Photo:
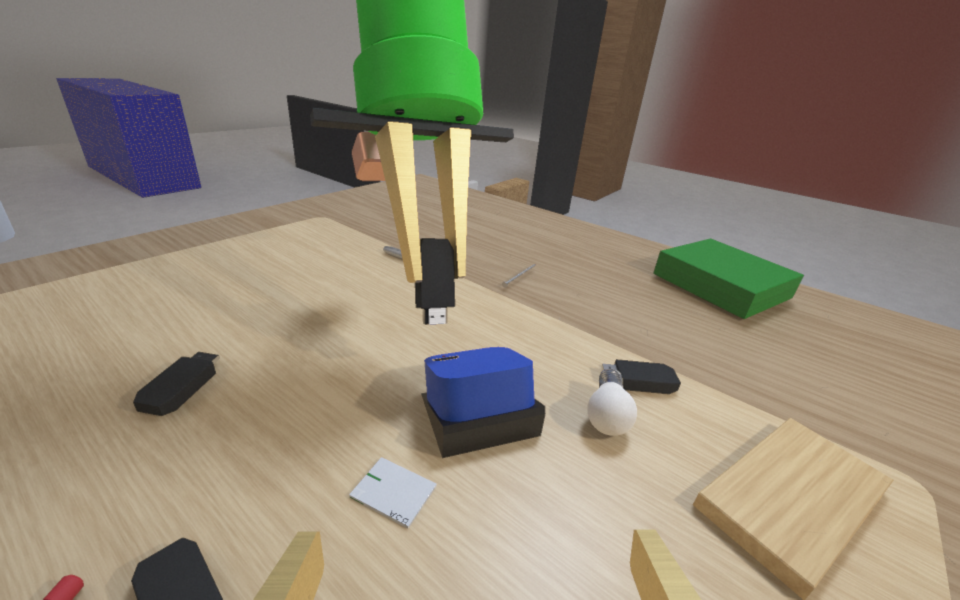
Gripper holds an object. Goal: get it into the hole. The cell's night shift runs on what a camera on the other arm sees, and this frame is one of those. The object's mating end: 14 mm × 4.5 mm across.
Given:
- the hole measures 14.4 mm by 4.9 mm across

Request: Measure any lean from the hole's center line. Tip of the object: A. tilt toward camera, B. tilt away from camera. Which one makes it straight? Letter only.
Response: B

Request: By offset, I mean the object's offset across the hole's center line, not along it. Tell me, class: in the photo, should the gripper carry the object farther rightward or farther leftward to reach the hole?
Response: It should carry it farther rightward.

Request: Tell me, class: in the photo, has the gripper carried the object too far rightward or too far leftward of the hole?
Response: It has carried it too far leftward.

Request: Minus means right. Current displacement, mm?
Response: 4 mm

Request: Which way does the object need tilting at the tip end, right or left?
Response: Right

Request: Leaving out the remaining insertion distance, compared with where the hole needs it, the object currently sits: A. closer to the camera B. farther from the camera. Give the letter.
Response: A
